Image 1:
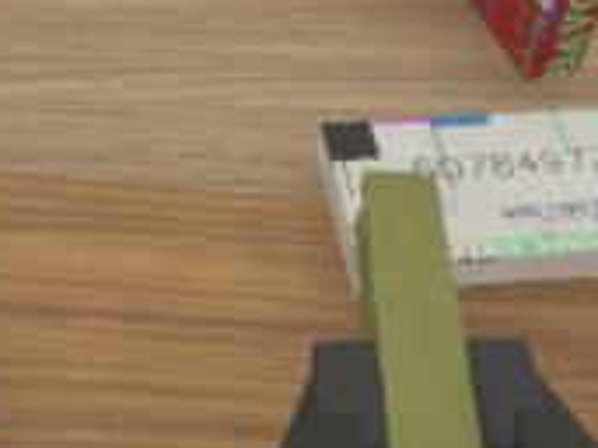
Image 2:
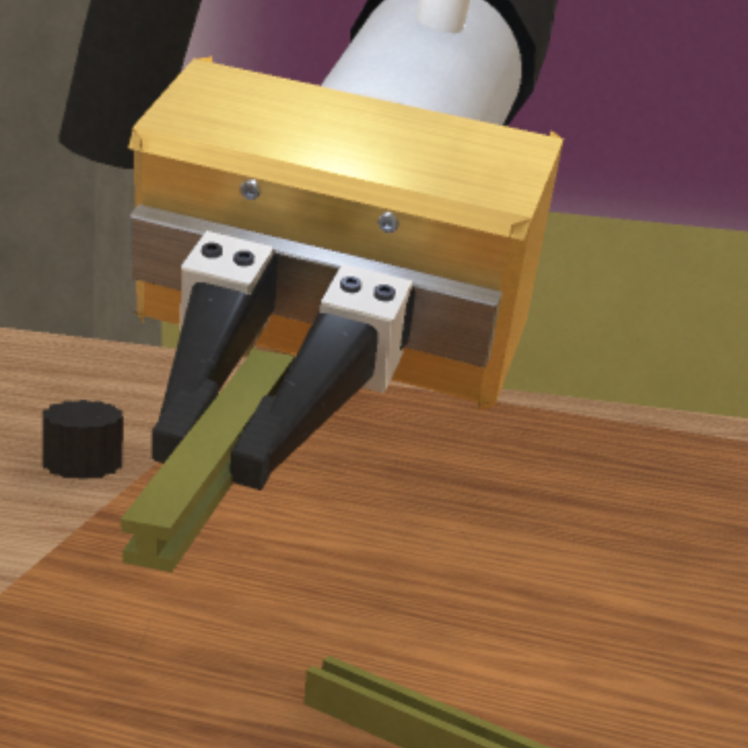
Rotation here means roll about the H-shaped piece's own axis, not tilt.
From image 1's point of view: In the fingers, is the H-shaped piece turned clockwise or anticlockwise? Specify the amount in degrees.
6.5° clockwise
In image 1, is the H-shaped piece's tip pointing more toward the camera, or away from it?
Away
